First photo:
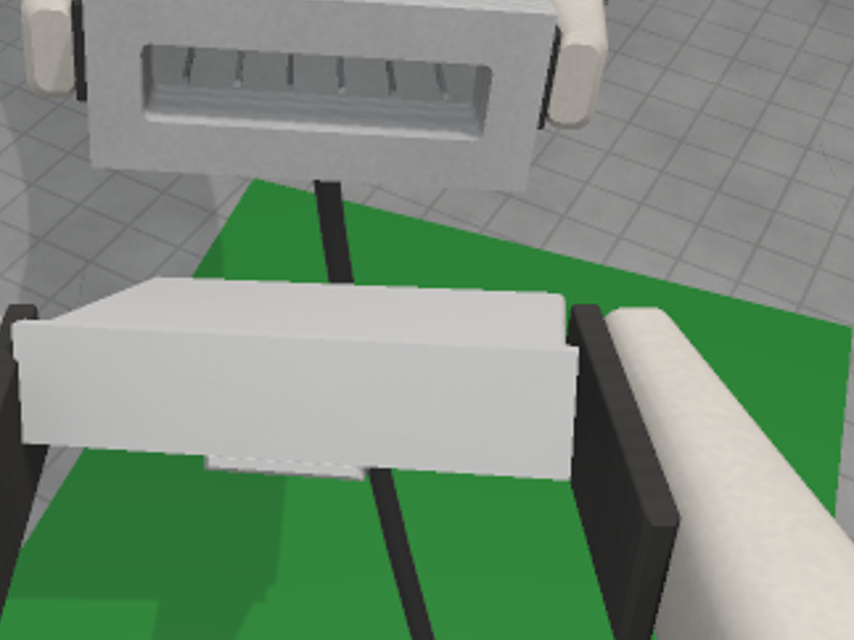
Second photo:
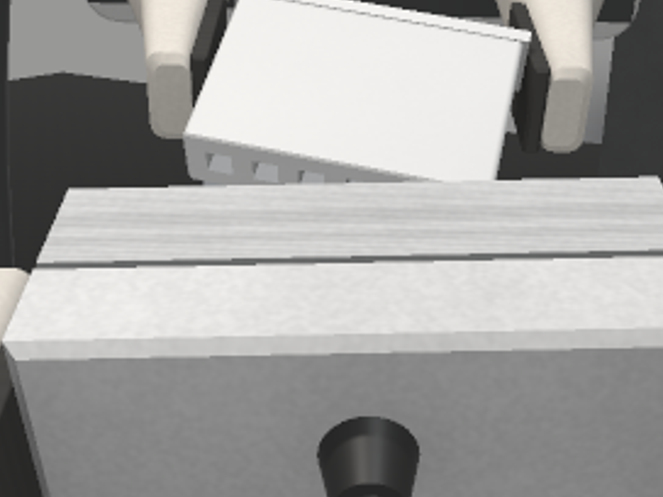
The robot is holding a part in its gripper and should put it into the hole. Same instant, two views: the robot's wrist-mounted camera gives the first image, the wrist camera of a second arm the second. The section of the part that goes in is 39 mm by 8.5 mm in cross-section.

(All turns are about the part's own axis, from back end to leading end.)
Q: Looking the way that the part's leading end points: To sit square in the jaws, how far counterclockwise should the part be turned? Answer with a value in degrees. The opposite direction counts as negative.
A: +1
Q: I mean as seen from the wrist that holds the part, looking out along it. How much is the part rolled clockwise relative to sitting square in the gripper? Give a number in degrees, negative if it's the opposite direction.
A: +1
